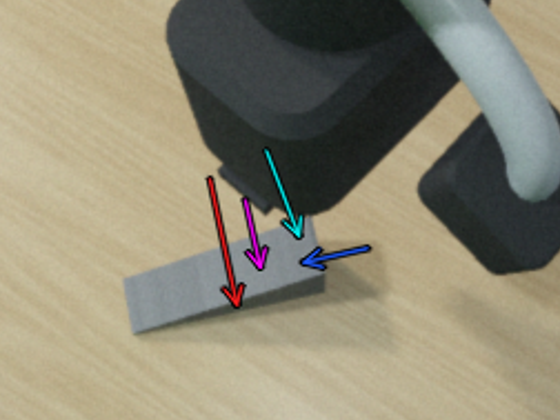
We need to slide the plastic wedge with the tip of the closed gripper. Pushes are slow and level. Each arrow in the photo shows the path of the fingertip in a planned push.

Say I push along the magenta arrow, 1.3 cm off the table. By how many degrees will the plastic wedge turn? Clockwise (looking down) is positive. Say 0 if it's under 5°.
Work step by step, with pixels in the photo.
The push goes from (245, 199) to (260, 267).
In the photo, it goes mostly down.
The center of mass is at (248, 274).
The push's line passes right of the center of mass.
Pushing down, right of the center of mass, turns it clockwise.
Answer: 19
